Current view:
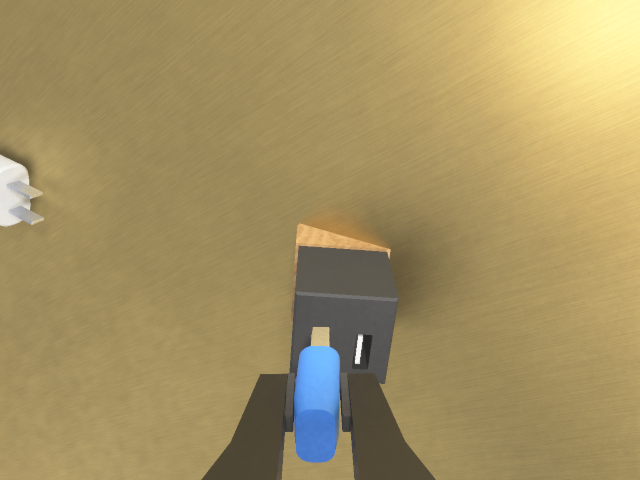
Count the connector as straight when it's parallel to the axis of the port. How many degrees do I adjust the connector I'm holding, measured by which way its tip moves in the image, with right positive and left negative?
-2°

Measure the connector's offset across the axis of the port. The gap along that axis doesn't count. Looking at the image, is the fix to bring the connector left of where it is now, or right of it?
The fix is to bring it right.

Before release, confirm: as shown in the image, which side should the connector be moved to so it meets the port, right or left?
Right

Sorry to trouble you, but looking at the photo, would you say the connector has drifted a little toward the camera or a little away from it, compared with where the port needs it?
toward

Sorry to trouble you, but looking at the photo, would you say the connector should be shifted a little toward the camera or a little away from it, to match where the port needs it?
away

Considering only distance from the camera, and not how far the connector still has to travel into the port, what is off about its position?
It is too close to the camera

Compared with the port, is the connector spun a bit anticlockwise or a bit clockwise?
anticlockwise

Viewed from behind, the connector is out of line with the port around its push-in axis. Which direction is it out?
Counterclockwise

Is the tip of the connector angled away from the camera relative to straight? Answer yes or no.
yes

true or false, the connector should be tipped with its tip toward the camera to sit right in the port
true
